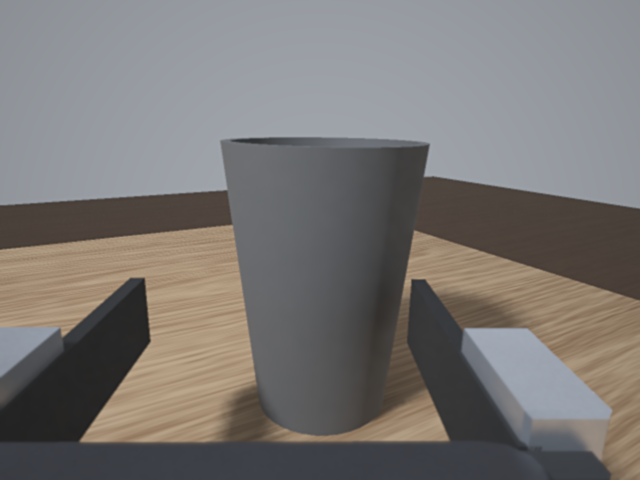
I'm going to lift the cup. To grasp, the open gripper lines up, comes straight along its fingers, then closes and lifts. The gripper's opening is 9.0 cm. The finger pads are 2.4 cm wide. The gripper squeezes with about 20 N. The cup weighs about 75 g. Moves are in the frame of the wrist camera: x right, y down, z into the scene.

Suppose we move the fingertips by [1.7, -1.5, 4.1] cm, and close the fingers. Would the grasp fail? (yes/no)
no

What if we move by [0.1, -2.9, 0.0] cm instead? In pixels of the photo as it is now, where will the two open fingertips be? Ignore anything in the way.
[151, 226] and [411, 228]

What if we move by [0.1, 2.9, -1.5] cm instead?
[134, 409] and [422, 408]

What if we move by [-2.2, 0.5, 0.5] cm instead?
[92, 321] and [345, 322]
